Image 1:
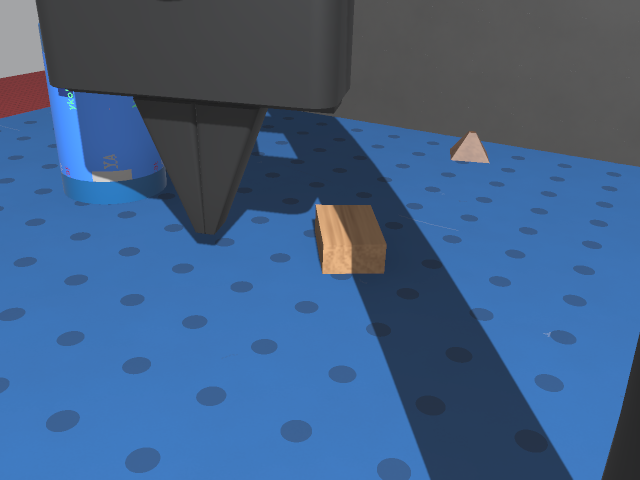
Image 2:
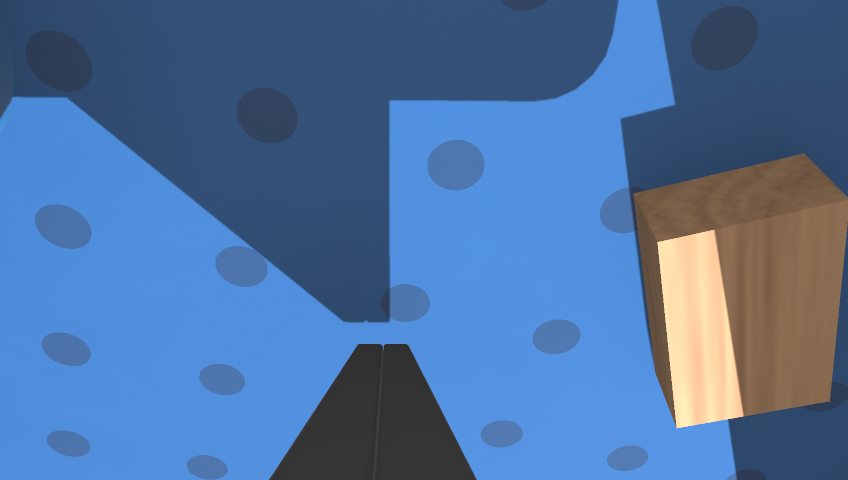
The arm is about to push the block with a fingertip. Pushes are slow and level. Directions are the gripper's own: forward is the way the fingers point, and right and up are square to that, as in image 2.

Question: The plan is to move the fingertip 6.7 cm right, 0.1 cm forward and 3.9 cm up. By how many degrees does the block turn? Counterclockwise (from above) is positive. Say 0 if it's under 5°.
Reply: -39
